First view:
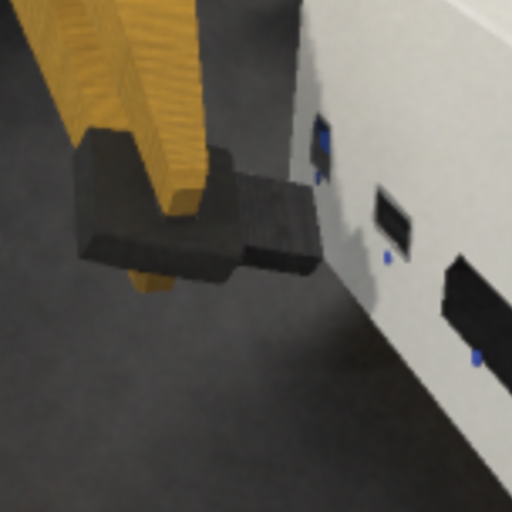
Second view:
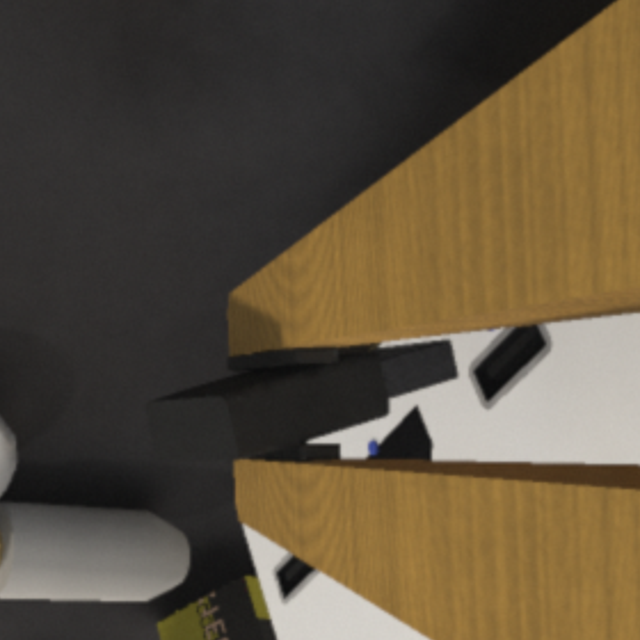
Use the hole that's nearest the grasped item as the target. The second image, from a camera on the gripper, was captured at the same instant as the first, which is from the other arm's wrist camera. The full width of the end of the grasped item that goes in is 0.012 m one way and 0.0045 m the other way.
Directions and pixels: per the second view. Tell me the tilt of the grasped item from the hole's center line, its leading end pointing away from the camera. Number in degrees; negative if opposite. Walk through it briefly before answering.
If it were straight, the grasped item would be seen about 55° from end-on
It's seen about 49° from end-on
Its tail end leans 55 - 49 = 6° nearer to the camera, so its leading end points further from the camera
So: 6
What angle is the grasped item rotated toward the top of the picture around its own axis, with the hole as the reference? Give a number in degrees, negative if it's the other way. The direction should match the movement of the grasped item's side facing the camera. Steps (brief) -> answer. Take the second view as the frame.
Across its leading end, its midline runs from [414, 342] to [422, 380]
Matched to the hole, that would run from [408, 346] to [429, 377]
So it's rolled about 31° toward the bottom of the picture
So: -31
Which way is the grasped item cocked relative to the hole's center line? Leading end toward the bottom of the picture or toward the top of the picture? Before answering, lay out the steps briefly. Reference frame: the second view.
Leading end at [418, 361]
30 mm back along its center line: [200, 426]
If it were straight, that would be at [179, 368]
The difference has a component of 58.1 px toward the bottom of the picture
At about 9.27 px/mm, that's 58.1 / 9.27 = 6.3 mm
Its tail end leans asin(6.3 / 30) = 12° that way, so its leading end points toward the top of the picture
So: up
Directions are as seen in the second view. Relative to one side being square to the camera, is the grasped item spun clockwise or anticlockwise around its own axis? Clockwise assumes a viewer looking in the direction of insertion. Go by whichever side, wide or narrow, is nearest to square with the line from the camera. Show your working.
Across its leading end, its midline runs from [414, 342] to [422, 380]
Square to the camera, that would run from [412, 343] to [424, 380]
So it's rolled about 7° clockwise
So: clockwise
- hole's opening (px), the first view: [392, 222]
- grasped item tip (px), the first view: [312, 231]
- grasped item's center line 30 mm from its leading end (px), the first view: [95, 193]
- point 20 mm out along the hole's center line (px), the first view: [249, 230]
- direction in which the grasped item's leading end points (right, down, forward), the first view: [0.90, 0.18, 0.40]
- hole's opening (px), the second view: [508, 358]
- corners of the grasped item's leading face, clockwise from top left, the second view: [379, 347], [452, 338], [460, 377], [387, 383]
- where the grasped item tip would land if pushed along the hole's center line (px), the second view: [504, 359]
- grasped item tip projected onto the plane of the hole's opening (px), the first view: [394, 226]
